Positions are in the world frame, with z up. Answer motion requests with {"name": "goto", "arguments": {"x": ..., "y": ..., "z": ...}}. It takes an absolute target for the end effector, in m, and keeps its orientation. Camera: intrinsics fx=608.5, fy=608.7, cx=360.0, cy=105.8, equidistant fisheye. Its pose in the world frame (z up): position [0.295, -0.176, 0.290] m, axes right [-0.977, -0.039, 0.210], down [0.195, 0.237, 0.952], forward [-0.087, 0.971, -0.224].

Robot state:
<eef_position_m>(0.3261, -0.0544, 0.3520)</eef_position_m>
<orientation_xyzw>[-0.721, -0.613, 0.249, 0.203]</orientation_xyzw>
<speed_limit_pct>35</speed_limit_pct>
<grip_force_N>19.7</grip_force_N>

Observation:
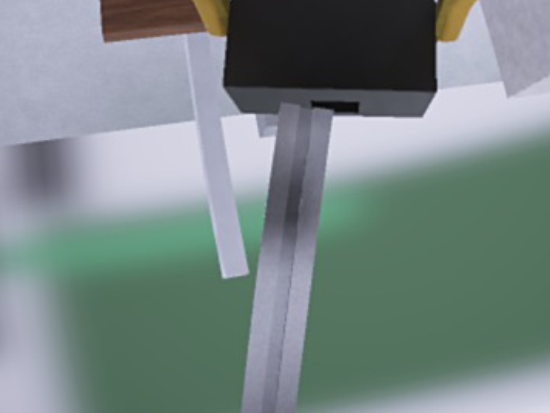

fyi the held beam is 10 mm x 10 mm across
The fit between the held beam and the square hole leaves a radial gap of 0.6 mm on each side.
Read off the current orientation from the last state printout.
[-0.721, -0.613, 0.249, 0.203]
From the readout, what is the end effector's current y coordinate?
-0.0544 m
